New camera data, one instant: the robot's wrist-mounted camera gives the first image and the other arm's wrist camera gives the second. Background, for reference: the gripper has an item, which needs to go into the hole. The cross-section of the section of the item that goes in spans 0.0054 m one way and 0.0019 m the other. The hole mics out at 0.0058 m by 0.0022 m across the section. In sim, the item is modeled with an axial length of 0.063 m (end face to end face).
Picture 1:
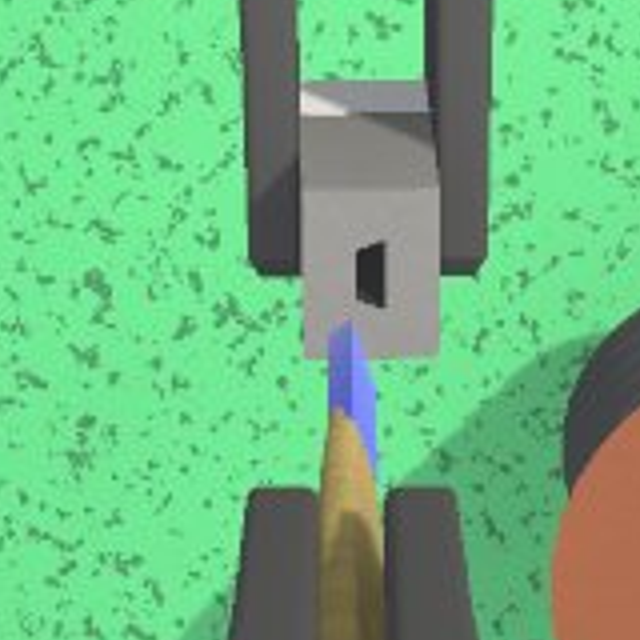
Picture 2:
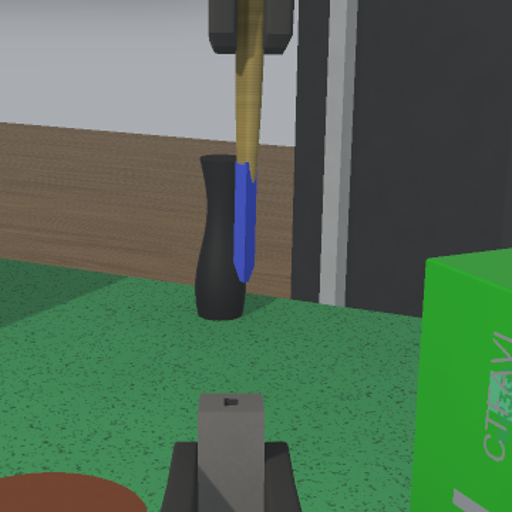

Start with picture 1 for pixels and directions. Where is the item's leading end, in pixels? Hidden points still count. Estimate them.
(349, 341)
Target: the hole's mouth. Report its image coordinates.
(370, 275)
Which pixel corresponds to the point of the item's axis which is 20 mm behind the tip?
(350, 465)
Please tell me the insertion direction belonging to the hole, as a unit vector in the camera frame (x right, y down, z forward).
[0.00, -0.36, 0.93]
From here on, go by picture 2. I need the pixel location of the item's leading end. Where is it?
(244, 281)
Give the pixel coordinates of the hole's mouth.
(231, 402)
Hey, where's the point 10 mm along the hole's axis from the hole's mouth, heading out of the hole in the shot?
(231, 340)
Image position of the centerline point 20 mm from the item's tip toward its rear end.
(247, 150)
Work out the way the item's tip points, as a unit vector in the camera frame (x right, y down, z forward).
[-0.02, 0.98, 0.17]
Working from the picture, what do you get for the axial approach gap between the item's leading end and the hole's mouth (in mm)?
19.7
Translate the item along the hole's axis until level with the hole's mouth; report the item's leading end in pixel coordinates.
(244, 407)
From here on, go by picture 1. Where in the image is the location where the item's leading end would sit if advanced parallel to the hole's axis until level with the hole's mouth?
(343, 231)
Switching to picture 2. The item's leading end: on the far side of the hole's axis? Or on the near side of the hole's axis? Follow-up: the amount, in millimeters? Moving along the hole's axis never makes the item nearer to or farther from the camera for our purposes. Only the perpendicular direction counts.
3.6 mm to the near side
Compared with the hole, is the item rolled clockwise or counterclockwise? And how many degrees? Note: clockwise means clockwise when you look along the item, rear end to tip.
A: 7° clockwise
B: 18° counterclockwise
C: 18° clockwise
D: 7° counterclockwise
B
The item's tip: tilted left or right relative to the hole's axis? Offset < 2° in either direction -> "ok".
ok
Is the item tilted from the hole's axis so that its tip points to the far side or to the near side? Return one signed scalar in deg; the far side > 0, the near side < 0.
1
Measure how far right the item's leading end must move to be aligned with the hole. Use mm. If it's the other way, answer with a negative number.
-2.1
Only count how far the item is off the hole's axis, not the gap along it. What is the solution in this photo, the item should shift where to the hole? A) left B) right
A
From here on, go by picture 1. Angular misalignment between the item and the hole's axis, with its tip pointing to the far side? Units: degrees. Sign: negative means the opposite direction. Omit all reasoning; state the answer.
2
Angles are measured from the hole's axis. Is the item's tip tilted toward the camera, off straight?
No.
